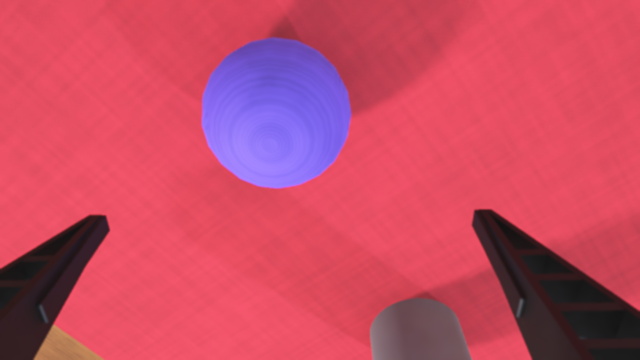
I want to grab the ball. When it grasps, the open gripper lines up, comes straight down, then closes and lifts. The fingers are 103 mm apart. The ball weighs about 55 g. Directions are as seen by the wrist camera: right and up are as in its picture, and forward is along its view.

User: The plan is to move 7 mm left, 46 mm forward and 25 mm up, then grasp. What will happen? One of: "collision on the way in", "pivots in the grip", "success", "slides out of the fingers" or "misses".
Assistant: success
